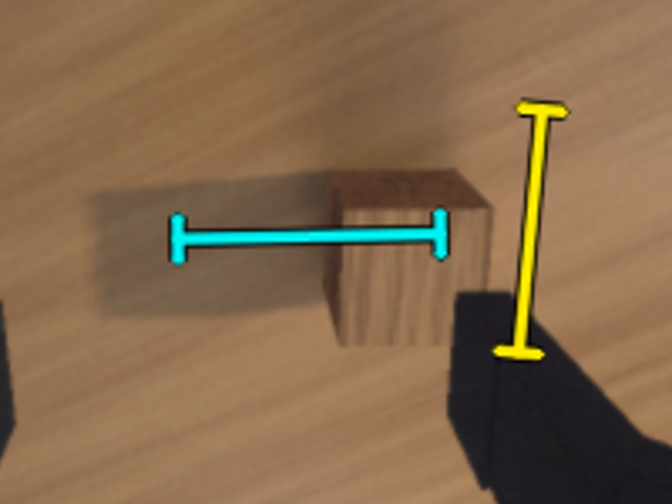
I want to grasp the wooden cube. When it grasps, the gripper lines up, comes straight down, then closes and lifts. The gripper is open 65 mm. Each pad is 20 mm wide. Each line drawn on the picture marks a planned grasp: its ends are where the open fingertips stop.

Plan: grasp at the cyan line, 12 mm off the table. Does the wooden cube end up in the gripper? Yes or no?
No
